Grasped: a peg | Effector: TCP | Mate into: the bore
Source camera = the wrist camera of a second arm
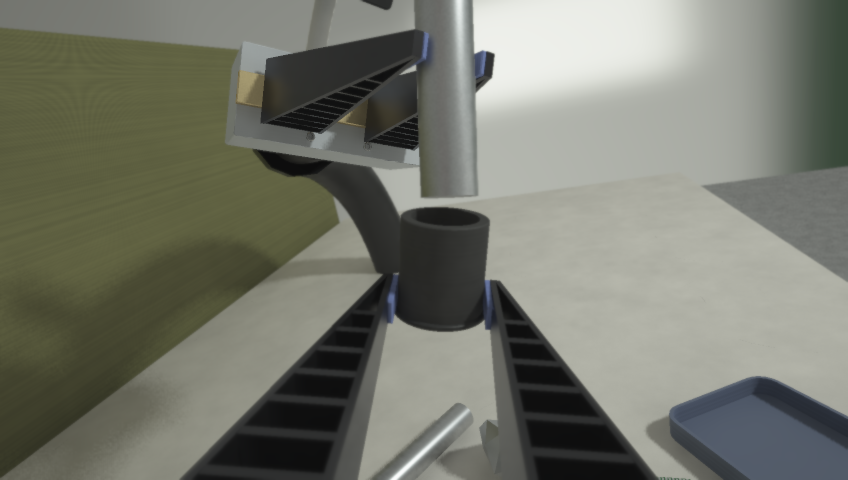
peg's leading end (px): (449, 196)
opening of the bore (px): (445, 216)
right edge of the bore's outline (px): (480, 218)
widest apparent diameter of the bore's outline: 70 px
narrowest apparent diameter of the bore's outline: 17 px
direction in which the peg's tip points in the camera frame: [0.03, 1.00, 0.05]
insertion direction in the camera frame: [-0.05, 0.96, 0.29]
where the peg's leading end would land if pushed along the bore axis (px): (448, 207)
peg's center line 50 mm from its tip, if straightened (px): (458, 47)

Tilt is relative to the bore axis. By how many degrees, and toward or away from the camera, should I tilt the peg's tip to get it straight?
14 degrees, away from the camera.

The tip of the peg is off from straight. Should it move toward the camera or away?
away

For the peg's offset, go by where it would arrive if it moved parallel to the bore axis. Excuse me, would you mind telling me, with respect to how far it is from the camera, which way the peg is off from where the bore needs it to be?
Too far from the camera

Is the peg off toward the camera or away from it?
away

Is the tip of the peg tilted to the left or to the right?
The tip is tilted to the right.

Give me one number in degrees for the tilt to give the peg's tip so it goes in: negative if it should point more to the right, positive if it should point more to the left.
+5°
